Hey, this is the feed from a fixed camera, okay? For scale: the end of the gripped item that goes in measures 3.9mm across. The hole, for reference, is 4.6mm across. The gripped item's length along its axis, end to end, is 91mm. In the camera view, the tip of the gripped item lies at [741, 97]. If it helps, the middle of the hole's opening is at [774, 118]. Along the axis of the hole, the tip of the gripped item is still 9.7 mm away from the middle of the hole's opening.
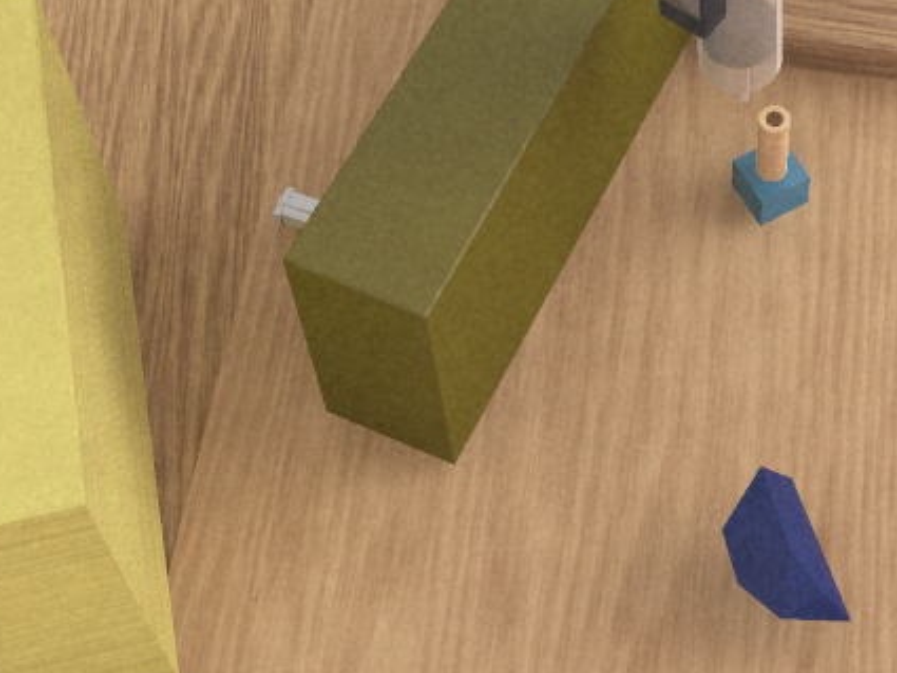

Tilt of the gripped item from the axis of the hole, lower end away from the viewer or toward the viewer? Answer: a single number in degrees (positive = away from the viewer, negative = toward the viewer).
+3
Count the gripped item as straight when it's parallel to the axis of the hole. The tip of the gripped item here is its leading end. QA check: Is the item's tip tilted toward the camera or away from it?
The tip is tilted 3° away from the camera.
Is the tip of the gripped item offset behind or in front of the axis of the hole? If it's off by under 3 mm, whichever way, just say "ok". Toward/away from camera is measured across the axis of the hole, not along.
ok
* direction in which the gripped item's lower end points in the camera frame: [-0.01, 0.55, 0.84]
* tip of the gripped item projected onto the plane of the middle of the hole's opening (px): [740, 119]
